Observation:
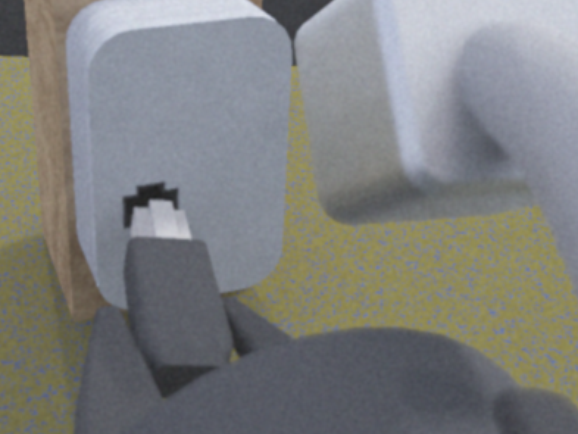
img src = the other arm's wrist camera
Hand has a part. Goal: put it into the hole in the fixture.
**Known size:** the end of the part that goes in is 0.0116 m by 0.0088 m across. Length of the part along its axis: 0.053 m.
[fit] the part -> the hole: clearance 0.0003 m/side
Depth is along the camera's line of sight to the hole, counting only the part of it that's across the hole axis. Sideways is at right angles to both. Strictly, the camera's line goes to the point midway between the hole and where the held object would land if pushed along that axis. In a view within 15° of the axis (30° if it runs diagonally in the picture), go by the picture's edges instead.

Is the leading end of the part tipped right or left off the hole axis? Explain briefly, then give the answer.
Leading end at (157, 220)
50 mm back along its center line: (186, 372)
If it were straight, that would be at (237, 355)
The difference has a component of 52.2 px left
At about 5.52 px/mm, that's 52.2 / 5.52 = 9.5 mm
Its rear end leans asin(9.5 / 50) = 11° that way, so its leading end points right
=> Right
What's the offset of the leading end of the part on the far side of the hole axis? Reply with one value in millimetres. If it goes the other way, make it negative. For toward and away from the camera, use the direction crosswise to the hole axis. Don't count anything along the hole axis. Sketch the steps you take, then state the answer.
Leading end at (157, 220), hole at (150, 208)
Gap along the axis ≈ 3.0 mm
Pushed straight in, it lands at (153, 214)
Its miss has a component of 6.7 px away from the camera
Scale that way ≈ 3.55 px/mm
Offset = 6.7 / 3.55 = 1.9 mm
=> 1.9
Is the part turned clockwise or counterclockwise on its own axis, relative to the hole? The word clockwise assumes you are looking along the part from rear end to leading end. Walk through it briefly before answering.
Across its leading end, its midline runs from (132, 219) to (181, 221)
Matched to the hole, that would run from (132, 222) to (182, 219)
So it's rolled about 8° clockwise
=> Clockwise
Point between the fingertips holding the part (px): (166, 308)
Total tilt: 11 degrees
